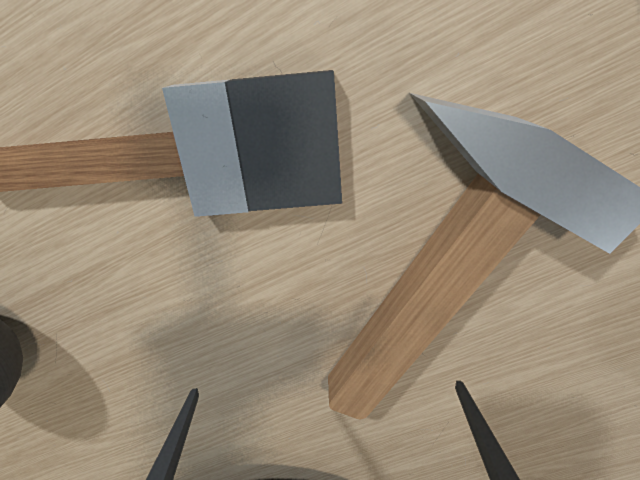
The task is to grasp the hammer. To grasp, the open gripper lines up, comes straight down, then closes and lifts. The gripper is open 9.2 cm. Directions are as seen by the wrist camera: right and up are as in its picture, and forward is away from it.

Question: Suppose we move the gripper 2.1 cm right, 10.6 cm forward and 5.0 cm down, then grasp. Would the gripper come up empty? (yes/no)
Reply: yes

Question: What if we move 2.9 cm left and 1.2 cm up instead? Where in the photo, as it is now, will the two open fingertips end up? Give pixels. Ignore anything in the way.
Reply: (116, 358) and (373, 351)

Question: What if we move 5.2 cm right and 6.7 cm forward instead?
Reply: (336, 342) and (510, 337)

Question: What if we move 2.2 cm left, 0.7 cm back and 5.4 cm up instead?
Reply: (129, 239) and (399, 231)

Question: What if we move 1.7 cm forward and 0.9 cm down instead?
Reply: (211, 397) and (440, 391)

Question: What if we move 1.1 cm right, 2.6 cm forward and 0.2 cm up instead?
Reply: (244, 363) and (460, 357)

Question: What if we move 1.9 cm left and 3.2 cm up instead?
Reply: (145, 302) and (402, 294)

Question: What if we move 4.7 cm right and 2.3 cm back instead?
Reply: (330, 421) and (639, 412)
